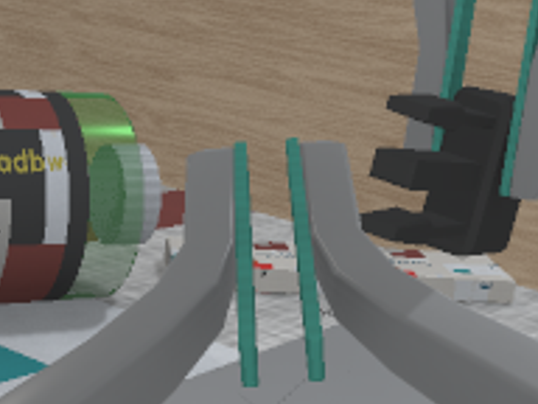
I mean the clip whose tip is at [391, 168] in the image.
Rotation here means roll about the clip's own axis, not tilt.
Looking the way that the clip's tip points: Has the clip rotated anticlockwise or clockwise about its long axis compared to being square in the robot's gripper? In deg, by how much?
Anticlockwise, 6 degrees

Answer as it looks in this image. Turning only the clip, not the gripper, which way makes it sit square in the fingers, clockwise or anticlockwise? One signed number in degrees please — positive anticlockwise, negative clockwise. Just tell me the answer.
6
